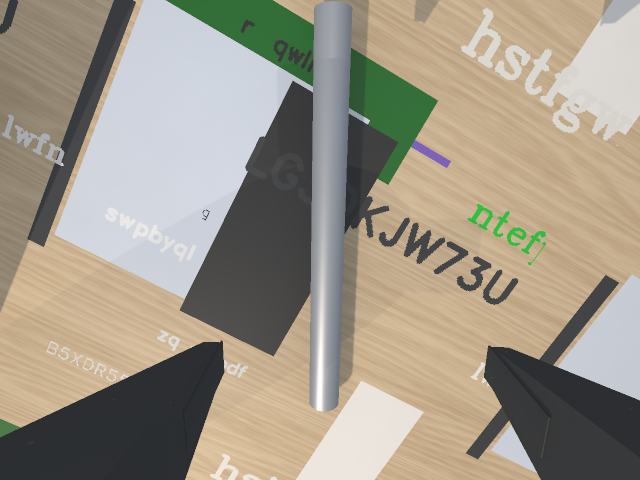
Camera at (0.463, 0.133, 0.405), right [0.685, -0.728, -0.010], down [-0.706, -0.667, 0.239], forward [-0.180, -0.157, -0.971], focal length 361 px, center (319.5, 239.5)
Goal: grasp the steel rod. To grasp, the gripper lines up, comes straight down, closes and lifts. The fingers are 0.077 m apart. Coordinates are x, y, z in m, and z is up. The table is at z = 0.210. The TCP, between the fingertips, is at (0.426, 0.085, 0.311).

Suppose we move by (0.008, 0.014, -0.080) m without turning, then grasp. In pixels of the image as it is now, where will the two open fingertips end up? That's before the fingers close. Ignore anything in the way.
(255, 239) and (410, 242)

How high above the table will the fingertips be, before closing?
0.021 m

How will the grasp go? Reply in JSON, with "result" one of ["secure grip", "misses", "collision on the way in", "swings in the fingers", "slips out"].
{"result": "misses"}
